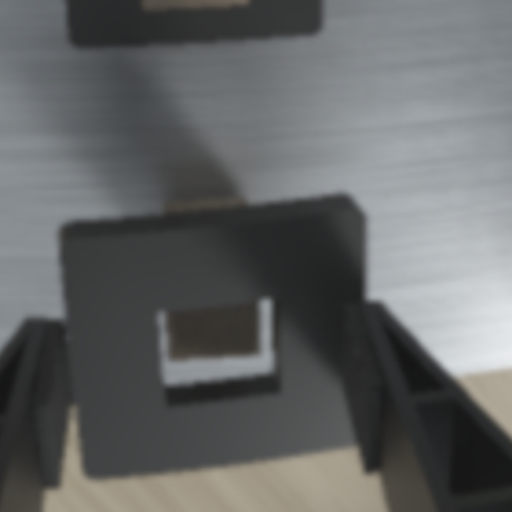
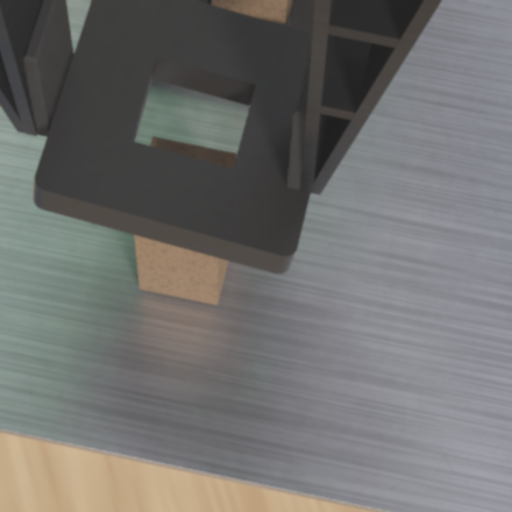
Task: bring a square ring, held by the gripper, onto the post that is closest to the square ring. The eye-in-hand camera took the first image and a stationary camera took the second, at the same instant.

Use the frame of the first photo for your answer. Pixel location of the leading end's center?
(214, 333)

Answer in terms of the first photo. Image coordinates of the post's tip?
(213, 326)

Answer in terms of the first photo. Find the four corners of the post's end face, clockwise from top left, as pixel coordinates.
(170, 296), (252, 291), (255, 355), (174, 359)

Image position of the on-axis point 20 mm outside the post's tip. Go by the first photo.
(217, 396)

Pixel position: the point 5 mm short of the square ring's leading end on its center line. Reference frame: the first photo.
(219, 349)

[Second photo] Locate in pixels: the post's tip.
(184, 178)

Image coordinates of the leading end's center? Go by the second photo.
(189, 133)

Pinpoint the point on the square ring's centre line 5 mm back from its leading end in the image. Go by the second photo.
(193, 117)

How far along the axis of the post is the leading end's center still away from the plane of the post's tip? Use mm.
8.4 mm

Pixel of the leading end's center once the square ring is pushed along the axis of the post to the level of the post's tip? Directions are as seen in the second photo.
(190, 158)

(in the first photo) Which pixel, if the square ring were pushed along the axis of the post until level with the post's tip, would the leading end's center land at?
(212, 306)

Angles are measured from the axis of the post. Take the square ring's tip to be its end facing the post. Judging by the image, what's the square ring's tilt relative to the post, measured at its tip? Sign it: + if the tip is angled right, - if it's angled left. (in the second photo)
-8°

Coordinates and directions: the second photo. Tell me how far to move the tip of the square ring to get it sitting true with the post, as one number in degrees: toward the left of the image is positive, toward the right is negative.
-8°

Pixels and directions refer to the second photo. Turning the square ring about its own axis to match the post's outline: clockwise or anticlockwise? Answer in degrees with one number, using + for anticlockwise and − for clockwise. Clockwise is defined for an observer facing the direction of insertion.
0

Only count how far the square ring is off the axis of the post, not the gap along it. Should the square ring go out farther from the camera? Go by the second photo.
No

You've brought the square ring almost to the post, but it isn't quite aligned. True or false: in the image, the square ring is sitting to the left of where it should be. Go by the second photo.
False

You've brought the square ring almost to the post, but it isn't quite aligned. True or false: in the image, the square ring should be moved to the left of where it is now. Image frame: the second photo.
True
